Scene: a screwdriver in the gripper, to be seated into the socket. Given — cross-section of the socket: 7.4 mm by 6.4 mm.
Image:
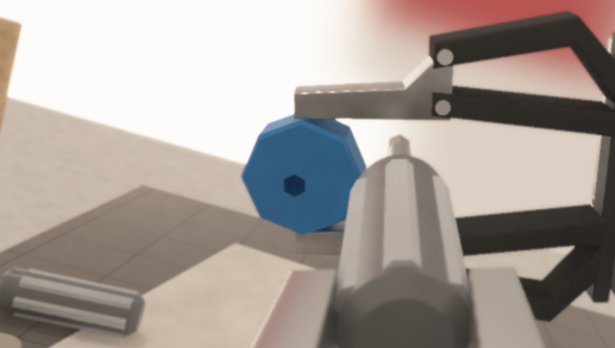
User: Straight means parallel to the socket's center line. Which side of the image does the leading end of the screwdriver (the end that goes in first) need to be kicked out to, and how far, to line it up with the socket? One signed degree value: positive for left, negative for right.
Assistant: -2°

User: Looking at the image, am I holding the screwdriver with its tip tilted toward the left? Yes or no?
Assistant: Yes

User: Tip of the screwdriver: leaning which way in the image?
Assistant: Left

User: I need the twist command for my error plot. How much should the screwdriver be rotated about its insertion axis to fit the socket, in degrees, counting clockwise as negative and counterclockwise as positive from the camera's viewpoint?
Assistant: 5°

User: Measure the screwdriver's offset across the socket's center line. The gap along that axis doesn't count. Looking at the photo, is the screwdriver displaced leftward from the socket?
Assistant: No

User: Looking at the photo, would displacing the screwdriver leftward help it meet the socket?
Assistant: Yes

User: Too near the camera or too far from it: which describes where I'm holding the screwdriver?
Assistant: Too near the camera.

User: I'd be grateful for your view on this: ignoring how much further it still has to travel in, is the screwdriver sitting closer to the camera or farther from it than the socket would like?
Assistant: closer

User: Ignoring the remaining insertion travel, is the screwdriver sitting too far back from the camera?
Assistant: No.
